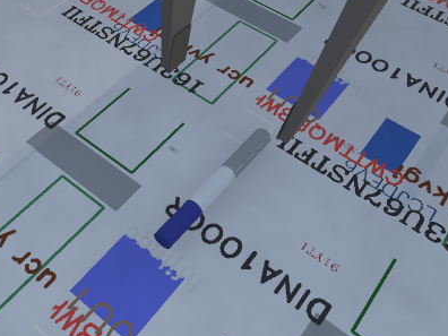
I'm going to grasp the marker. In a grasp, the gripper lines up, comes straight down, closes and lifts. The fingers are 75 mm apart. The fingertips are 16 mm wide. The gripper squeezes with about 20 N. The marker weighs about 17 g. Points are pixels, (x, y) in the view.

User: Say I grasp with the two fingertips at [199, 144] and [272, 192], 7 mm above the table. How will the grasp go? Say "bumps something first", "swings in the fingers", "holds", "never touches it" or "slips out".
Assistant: holds
